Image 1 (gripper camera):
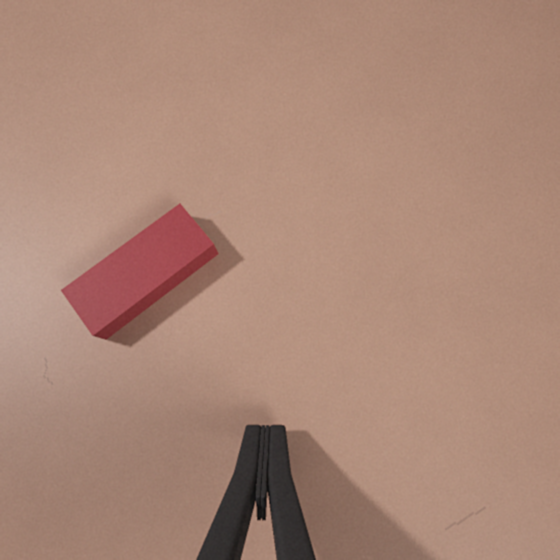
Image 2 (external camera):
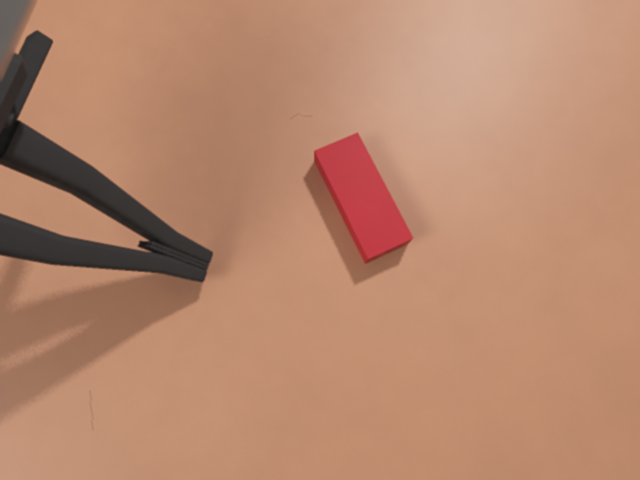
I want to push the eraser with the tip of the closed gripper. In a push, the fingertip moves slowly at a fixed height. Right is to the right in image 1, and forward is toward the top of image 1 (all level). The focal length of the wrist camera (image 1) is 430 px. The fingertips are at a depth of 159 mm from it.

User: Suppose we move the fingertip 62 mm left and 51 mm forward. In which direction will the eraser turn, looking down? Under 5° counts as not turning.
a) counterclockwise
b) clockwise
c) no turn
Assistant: b

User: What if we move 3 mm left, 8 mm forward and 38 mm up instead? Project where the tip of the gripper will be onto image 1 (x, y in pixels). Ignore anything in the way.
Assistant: [250, 419]
